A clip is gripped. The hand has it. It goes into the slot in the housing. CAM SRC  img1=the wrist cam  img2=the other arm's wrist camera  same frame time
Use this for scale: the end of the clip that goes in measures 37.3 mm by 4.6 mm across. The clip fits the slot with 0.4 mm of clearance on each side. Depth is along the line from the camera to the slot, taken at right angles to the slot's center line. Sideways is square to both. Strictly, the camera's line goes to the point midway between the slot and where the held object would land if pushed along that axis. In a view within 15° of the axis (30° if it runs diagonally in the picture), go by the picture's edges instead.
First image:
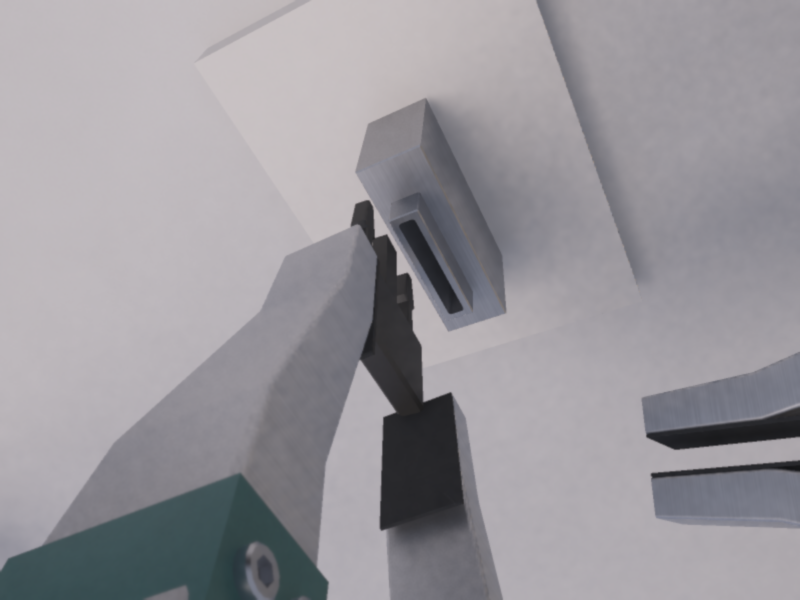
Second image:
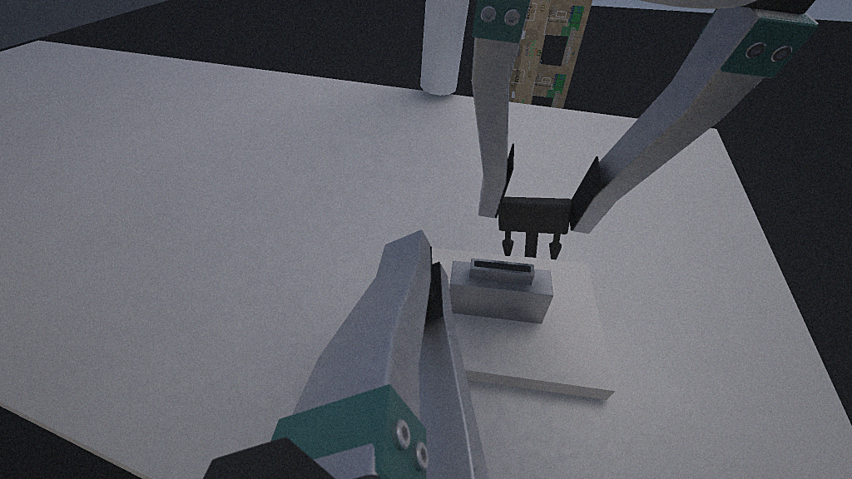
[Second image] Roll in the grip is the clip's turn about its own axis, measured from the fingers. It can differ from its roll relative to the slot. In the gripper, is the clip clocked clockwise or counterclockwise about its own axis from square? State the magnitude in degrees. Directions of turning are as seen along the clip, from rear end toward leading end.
clockwise, 4°

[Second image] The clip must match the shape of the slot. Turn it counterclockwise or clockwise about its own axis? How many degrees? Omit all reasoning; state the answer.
counterclockwise, 5°
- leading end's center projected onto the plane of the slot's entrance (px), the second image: (528, 261)

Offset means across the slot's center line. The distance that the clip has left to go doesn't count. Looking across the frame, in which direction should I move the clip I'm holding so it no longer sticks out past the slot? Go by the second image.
To the left.
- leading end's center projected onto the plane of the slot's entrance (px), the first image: (386, 232)
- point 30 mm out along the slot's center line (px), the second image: (509, 235)

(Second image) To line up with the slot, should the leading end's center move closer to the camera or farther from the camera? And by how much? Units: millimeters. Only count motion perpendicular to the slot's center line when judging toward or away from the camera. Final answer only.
closer, 10.6 mm

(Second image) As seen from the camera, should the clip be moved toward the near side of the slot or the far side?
near
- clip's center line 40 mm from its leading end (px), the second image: (533, 211)
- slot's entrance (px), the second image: (502, 266)
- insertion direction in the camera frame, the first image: [0.07, -0.62, 0.78]
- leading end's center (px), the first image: (384, 244)
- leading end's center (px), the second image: (530, 255)
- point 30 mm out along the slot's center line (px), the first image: (428, 331)
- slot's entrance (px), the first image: (432, 269)
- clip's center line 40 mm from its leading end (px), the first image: (382, 346)
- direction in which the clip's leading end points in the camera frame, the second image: [0.16, 0.69, 0.70]

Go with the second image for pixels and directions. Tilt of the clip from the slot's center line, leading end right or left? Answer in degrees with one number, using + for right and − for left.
8
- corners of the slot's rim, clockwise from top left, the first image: (397, 224), (414, 218), (464, 310), (449, 315)
